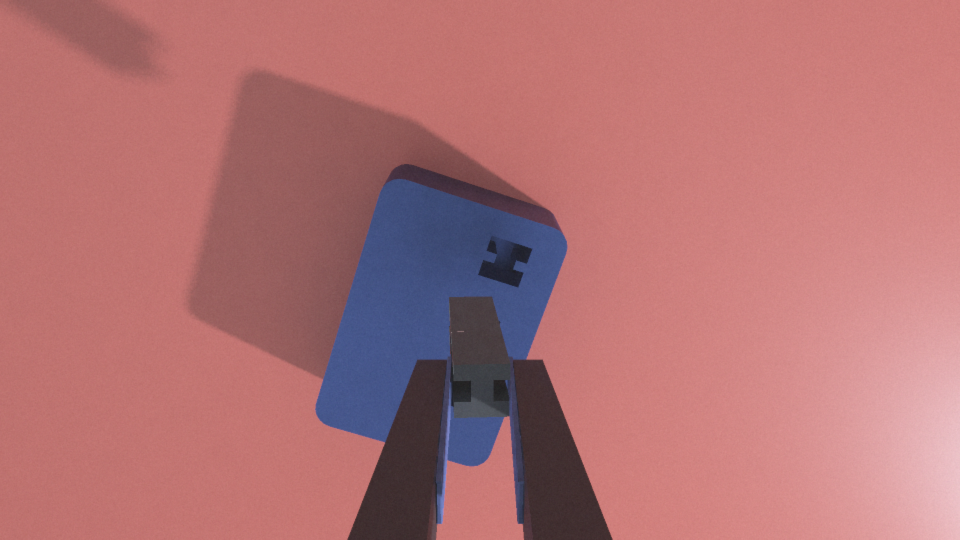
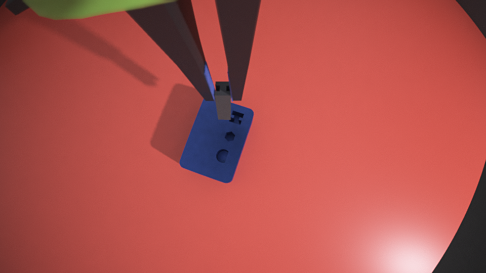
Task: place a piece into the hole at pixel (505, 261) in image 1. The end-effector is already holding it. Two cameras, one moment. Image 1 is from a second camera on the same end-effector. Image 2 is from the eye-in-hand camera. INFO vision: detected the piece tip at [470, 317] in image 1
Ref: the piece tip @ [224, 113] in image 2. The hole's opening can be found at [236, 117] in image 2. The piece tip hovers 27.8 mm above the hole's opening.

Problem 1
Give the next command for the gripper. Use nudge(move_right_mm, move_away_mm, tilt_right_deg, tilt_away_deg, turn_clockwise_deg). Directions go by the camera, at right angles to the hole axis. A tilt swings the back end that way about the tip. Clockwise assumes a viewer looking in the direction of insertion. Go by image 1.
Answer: nudge(9.5, -4.3, -3, 3, 19)
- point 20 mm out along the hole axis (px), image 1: [509, 285]
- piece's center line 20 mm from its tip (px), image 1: [475, 345]
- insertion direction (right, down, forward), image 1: [-0.02, -0.28, 0.96]
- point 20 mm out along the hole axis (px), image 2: [236, 110]
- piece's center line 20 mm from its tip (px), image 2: [223, 103]
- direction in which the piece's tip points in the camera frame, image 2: [-0.06, 0.26, 0.97]
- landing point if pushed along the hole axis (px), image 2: [226, 122]
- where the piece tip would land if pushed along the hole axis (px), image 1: [470, 280]
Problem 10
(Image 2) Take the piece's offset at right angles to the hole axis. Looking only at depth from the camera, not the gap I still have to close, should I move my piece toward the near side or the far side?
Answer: Toward the far side.
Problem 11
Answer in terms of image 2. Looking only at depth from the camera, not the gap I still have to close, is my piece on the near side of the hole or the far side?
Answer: It's on the near side.
